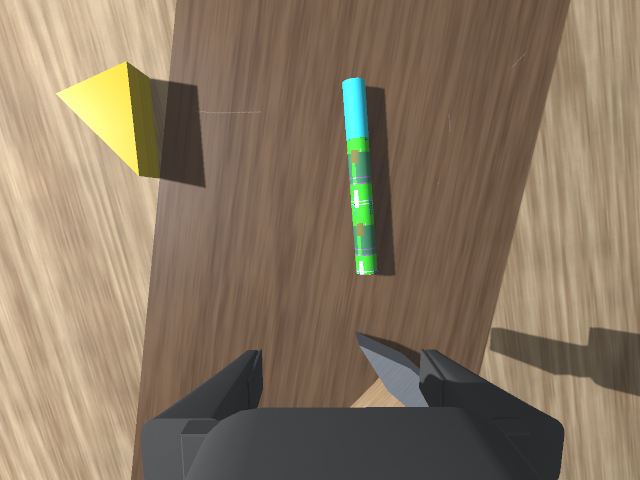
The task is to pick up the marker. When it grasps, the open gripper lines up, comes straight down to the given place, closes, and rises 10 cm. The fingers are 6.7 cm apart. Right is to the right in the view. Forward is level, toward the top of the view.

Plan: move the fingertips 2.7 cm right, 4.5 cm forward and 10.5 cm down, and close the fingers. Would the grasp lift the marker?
No

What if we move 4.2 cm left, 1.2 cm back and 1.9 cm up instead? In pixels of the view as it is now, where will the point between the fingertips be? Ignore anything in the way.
[231, 428]

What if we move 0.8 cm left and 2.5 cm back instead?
[323, 423]

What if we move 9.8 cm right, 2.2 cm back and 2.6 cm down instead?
[525, 382]

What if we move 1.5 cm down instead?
[339, 352]

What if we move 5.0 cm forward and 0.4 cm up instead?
[343, 254]

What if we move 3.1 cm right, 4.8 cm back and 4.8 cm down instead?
[386, 401]

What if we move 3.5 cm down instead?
[336, 333]

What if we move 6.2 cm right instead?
[485, 368]
